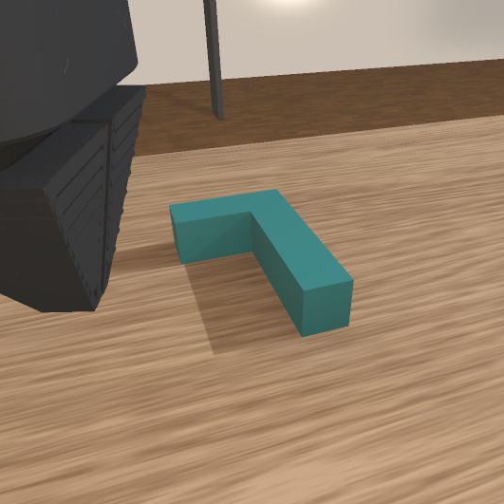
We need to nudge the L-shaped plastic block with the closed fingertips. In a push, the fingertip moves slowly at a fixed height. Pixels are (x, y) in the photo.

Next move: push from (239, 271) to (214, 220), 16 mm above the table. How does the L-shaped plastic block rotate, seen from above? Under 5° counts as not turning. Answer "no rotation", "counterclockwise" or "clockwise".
clockwise
